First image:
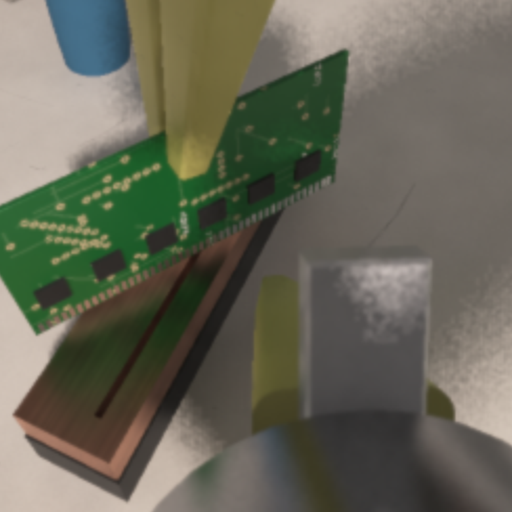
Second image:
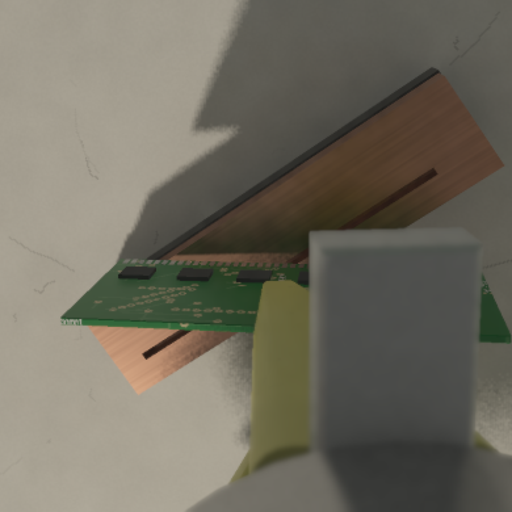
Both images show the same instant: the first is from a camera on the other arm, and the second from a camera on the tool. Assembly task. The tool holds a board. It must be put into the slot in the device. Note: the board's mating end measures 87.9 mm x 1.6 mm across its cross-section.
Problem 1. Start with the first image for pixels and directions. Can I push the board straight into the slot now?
No. Tilt the board's tail end 2° right, pivoting on its leading end. Roll it 34° counterclockwise, as seen from its tail end. Shift the board 2 mm left and 3 mm towards the camera. Then guide it straight in.
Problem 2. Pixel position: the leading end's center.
(193, 252)
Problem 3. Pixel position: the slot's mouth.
(187, 268)
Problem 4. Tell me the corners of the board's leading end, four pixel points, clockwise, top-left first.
(42, 326), (324, 182), (327, 185), (44, 331)
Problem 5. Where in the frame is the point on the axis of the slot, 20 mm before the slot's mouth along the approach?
(181, 220)
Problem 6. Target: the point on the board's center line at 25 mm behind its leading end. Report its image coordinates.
(183, 190)
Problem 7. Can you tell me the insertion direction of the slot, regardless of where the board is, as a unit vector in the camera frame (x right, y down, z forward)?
[0.03, 0.62, 0.79]
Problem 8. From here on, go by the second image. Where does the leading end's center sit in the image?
(293, 266)
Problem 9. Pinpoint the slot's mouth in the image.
(282, 268)
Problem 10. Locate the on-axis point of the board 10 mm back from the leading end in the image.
(290, 278)
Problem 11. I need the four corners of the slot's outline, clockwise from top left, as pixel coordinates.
(146, 350), (427, 171), (431, 178), (151, 356)
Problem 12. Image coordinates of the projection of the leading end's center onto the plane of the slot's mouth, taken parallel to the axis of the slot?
(294, 262)
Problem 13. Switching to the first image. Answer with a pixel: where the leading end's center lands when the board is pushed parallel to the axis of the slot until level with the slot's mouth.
(194, 259)
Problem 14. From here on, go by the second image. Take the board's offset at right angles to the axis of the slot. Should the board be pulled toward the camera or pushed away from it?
pushed
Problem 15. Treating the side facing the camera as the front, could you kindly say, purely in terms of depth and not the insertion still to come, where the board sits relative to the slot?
In front of it
